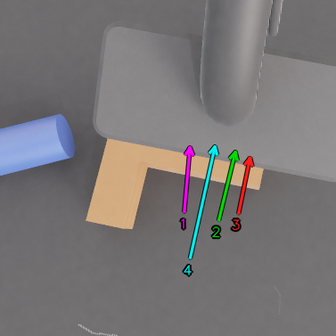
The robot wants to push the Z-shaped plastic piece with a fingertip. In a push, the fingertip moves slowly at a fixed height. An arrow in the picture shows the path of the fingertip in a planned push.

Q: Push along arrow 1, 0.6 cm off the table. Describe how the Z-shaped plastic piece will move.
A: It slides along with almost no turn.
